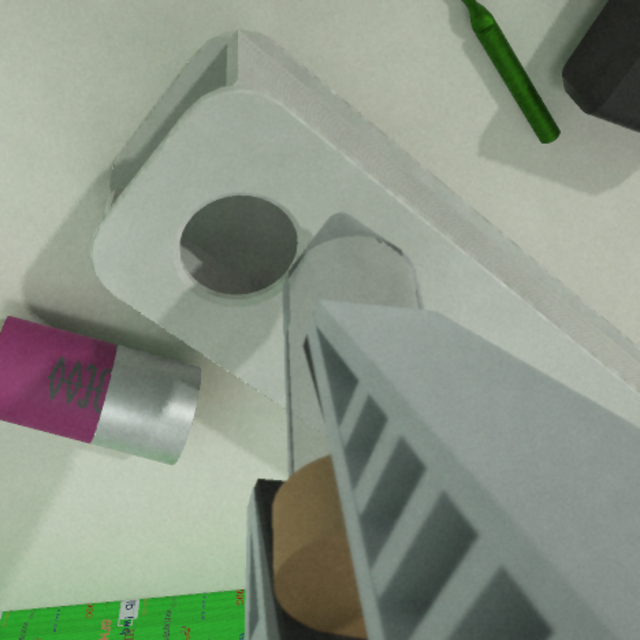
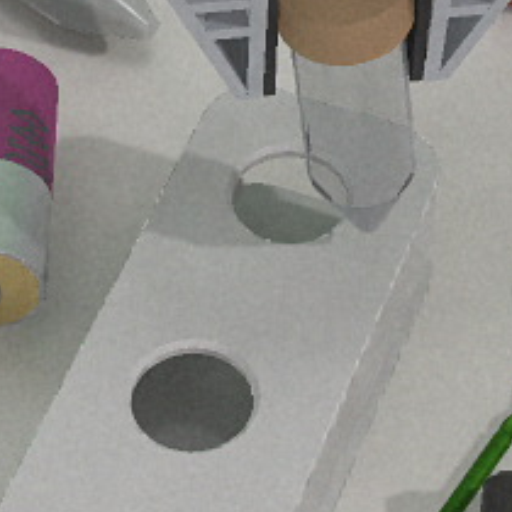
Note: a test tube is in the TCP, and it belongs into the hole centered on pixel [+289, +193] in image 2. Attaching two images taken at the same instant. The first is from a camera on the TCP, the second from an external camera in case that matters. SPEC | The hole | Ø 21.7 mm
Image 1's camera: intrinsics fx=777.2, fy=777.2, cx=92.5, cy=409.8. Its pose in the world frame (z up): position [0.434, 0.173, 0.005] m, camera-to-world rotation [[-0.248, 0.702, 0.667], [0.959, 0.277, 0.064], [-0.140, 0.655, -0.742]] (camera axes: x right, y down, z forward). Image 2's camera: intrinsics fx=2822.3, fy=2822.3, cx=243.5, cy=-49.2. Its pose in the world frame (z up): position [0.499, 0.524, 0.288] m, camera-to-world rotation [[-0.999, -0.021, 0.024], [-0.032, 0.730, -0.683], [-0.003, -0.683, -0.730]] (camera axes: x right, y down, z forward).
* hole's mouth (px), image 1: [237, 252]
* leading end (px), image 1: [339, 225]
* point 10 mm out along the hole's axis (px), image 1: [237, 281]
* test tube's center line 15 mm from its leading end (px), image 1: [346, 280]
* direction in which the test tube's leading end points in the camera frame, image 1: [0.14, -0.72, 0.67]
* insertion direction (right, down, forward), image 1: [0.14, -0.66, 0.74]
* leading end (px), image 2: [368, 222]
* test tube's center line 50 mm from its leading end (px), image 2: [348, 43]
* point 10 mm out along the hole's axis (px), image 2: [290, 159]
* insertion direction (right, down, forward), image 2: [0.00, 0.68, 0.73]
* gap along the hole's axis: 7.6 mm
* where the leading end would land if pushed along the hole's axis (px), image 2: [366, 247]
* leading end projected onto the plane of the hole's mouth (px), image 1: [335, 204]

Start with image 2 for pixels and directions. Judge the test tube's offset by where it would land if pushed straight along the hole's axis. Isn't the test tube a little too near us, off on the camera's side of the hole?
Yes

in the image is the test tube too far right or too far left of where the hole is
too far right

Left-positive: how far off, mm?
-14.4 mm

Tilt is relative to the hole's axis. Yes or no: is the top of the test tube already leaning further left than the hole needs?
yes

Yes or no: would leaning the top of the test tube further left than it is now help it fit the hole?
no

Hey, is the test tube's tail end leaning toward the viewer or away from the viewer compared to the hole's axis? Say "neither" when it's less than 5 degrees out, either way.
neither
